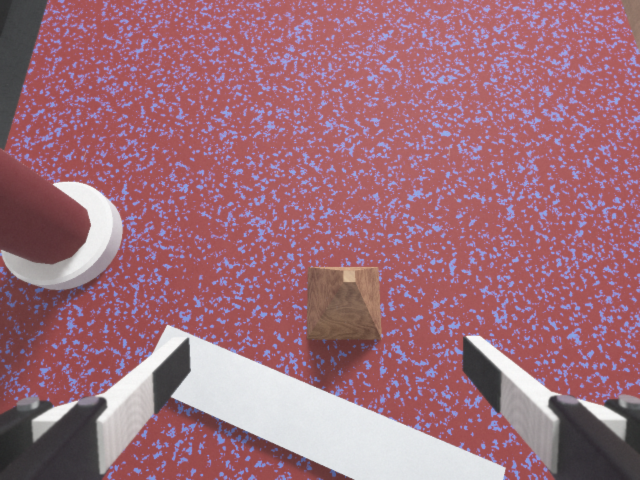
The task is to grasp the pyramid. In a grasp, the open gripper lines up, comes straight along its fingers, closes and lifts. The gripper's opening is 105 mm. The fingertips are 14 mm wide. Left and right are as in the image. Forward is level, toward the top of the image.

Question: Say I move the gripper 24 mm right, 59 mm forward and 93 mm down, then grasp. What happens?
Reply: It's held firmly, and lifts cleanly.

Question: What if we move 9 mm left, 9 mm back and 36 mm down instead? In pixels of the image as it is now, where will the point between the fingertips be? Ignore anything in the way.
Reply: (306, 378)

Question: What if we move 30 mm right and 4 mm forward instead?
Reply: (404, 342)
